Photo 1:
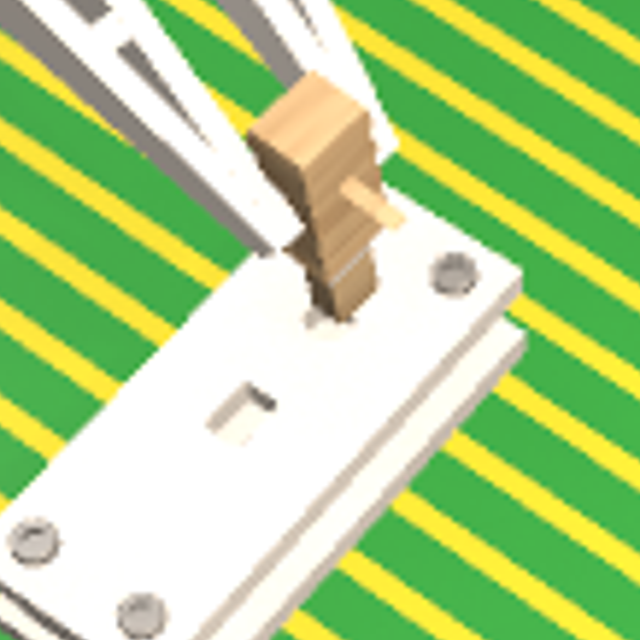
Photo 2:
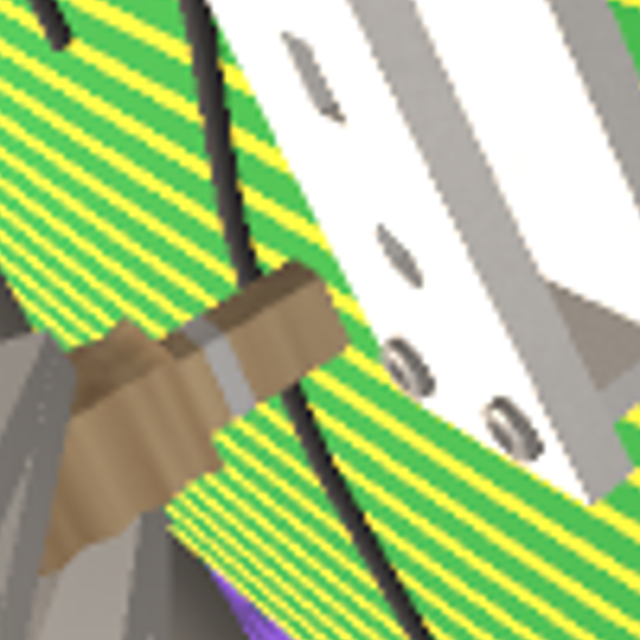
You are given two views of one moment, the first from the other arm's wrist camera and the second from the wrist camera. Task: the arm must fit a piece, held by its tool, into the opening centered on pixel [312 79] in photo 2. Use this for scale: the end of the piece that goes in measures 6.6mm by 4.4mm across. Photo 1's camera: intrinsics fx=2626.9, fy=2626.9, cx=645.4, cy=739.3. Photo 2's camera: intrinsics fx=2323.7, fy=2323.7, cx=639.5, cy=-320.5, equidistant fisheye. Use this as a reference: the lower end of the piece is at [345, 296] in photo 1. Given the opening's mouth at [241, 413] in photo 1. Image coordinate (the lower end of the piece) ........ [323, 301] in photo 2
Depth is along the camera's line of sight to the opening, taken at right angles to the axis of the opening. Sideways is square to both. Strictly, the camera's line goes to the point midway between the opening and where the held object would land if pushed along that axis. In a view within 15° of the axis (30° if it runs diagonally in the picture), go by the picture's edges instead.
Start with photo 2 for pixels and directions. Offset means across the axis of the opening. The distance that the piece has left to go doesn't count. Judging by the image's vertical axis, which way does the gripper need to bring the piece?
Up
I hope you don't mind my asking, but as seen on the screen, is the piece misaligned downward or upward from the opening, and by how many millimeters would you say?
Downward, 13.3 mm
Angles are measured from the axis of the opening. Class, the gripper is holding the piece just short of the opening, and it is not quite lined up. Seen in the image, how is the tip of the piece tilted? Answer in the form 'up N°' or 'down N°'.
down 3°
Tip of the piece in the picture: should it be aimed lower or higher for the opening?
higher
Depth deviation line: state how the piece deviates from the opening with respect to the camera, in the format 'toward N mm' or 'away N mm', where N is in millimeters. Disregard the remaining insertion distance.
away 9.4 mm
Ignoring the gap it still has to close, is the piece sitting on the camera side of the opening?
No
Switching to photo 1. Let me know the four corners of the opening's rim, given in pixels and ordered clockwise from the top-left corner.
[244, 379], [279, 402], [238, 447], [203, 424]
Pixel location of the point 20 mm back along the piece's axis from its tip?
[323, 193]
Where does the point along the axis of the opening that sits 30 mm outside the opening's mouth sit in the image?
[205, 254]
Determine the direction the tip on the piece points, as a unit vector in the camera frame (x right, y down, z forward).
[0.01, 0.37, 0.93]
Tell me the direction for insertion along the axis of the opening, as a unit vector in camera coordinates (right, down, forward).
[-0.02, 0.42, 0.91]
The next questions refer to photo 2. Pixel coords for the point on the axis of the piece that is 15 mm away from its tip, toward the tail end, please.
[147, 409]
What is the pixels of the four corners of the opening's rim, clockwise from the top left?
[275, 29], [307, 42], [349, 130], [316, 115]
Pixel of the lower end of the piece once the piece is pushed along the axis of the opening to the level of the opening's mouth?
[387, 257]
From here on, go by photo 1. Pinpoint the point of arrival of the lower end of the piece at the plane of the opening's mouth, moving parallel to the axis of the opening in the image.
[350, 325]
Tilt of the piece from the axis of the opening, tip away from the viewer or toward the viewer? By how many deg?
2° away
